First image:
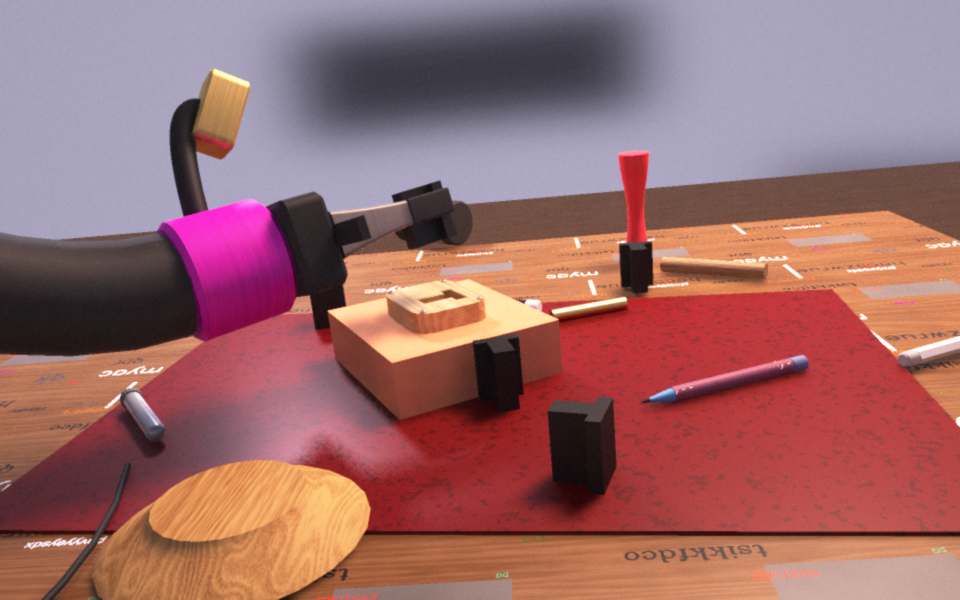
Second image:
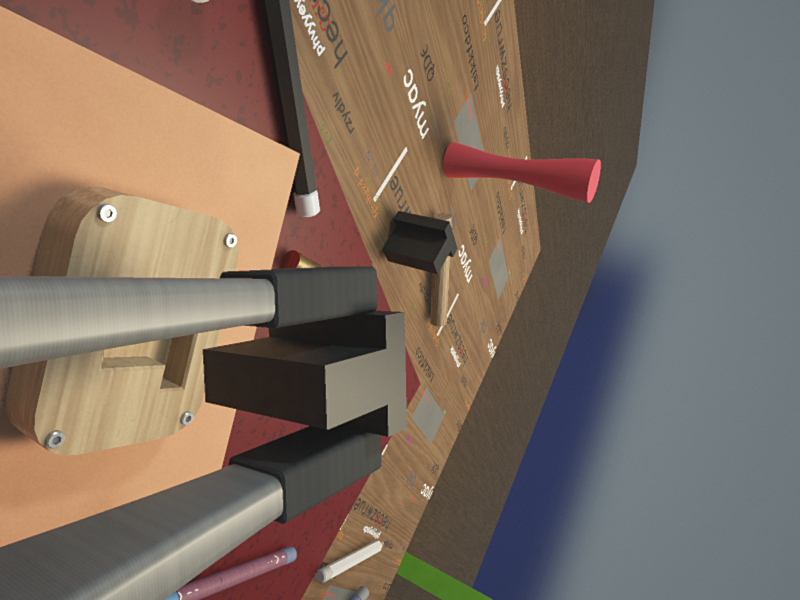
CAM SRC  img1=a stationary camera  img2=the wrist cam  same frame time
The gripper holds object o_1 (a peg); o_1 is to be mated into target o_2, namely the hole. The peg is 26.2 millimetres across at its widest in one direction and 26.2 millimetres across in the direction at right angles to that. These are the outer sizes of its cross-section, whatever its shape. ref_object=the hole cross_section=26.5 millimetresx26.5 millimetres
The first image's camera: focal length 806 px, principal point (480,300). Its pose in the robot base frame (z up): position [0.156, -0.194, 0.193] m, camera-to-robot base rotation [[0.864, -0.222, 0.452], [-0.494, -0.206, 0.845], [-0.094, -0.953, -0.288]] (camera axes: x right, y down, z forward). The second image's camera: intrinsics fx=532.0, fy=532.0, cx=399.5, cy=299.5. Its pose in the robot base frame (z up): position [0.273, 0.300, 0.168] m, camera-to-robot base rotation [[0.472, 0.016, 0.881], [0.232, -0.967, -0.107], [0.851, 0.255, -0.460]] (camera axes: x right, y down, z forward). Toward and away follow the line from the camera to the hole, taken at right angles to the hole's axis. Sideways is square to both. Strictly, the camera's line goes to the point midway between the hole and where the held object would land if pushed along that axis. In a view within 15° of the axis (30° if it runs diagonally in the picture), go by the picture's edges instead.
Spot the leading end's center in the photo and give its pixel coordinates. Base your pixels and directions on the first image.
(430,243)
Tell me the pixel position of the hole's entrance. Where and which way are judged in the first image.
(440,296)
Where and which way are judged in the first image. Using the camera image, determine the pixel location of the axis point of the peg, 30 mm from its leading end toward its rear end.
(415,197)
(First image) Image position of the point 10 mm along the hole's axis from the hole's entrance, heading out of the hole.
(438,281)
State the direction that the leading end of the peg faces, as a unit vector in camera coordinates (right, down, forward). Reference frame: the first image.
[0.29, 0.95, 0.14]
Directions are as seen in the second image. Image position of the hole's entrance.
(154,345)
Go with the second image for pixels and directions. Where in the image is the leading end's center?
(250,365)
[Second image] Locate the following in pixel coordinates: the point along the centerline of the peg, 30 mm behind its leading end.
(347,379)
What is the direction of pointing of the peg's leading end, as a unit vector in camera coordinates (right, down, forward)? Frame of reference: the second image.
[-0.83, -0.03, 0.56]
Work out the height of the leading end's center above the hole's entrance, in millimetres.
35 mm
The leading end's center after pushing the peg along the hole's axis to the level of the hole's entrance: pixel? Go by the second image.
(158,325)
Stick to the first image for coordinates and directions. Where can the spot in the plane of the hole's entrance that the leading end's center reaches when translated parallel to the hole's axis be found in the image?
(436,295)
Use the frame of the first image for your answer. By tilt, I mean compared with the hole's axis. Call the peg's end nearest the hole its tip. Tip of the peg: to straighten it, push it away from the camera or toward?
Away
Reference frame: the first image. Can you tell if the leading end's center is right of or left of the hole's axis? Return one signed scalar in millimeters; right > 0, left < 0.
-2
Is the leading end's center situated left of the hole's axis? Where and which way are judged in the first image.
Yes
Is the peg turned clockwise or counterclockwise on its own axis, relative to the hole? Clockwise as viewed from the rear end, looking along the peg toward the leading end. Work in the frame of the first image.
Counterclockwise
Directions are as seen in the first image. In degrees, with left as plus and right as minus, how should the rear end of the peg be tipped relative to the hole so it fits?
-11°
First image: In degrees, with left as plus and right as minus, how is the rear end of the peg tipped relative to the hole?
+11°
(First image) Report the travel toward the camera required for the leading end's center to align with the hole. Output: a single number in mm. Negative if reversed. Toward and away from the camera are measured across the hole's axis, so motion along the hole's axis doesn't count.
5
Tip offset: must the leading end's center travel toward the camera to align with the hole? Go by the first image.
Yes
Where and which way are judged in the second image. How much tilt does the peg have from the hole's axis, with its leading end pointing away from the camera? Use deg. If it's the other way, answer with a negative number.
11
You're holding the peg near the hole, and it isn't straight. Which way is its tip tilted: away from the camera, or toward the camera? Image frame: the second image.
away
